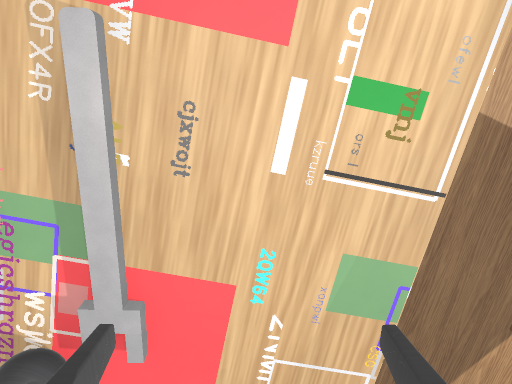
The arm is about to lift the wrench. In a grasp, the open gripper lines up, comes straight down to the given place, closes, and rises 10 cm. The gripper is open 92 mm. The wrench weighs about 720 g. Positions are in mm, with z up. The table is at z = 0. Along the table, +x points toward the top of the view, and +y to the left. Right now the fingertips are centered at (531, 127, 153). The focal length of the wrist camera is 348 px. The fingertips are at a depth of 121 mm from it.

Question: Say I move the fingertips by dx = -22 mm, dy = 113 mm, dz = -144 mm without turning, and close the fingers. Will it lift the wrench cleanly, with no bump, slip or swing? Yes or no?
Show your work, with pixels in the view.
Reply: Open fingertips: (39, 228) and (162, 229)
Their height above the table: 9 mm
Way in: clear.
The fingers overlap it by 4 mm from their tips.
Width at the pads: 22 mm
Once gripped, the pads press on it head-on.
Weight: about 720 g
Center of mass: (103, 225), 3 mm horizontally from the middle of where it's gripped
The pads can hold that.
Answer: Yes

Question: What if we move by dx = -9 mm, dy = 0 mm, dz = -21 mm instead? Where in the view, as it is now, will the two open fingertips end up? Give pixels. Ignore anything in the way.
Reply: (136, 318) and (360, 319)

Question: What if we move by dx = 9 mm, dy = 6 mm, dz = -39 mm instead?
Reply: (132, 257) and (339, 259)
